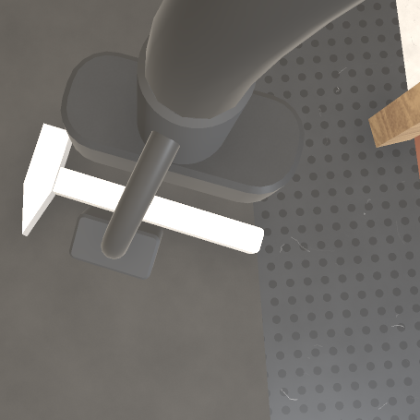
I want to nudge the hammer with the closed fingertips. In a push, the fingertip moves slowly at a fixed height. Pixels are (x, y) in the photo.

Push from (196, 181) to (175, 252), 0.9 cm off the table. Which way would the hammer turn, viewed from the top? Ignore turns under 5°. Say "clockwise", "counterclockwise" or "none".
clockwise
